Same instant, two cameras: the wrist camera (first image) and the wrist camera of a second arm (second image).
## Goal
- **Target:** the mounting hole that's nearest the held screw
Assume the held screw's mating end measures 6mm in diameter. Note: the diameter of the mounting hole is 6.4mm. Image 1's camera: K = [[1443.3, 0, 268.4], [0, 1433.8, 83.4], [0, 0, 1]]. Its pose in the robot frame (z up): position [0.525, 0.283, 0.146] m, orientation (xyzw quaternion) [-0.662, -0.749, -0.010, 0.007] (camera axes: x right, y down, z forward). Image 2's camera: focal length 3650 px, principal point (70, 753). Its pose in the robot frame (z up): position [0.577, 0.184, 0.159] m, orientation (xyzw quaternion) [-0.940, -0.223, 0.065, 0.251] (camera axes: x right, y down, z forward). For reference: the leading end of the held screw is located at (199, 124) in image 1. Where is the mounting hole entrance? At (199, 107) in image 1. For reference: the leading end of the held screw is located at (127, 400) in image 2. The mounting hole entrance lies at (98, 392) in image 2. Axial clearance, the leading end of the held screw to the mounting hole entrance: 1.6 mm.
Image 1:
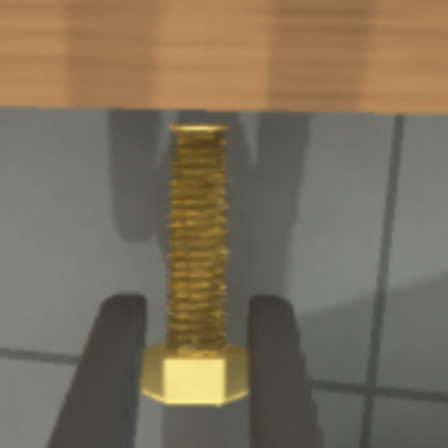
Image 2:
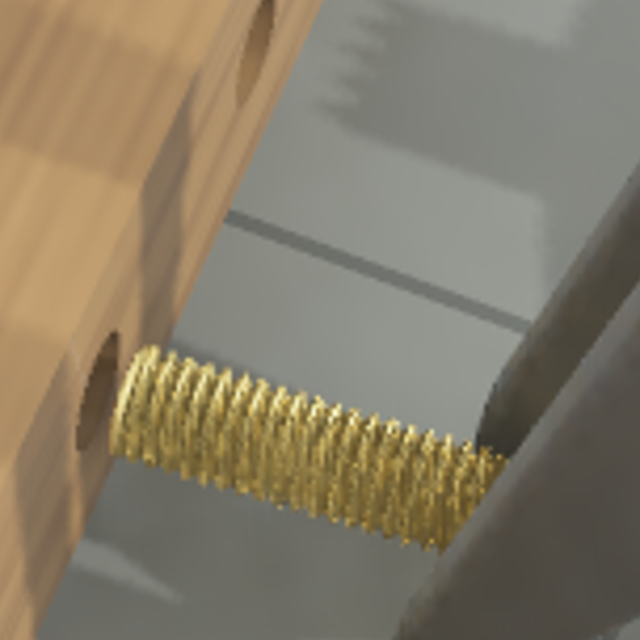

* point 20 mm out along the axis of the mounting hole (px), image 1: (196, 318)
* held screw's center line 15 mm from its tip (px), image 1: (197, 282)
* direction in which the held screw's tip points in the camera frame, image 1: [0.02, -1.00, 0.00]
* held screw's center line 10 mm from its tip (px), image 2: (317, 457)
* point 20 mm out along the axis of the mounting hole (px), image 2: (480, 507)
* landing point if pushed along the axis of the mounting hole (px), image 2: (98, 391)
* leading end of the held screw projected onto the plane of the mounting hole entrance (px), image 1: (200, 107)
